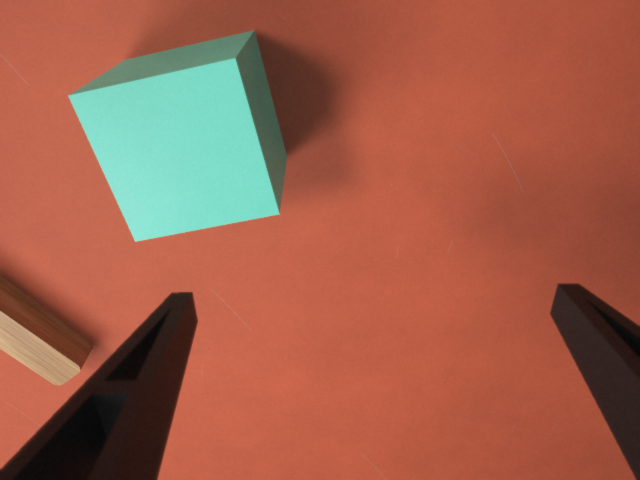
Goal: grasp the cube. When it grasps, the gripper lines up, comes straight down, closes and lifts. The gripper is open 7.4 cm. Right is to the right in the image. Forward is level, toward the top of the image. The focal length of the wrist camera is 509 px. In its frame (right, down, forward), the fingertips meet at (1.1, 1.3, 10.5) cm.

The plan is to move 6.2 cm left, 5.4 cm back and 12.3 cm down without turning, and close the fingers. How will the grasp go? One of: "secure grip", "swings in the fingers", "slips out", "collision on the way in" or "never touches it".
never touches it

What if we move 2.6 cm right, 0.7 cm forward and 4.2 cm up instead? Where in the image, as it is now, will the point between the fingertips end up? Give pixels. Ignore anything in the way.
(612, 463)
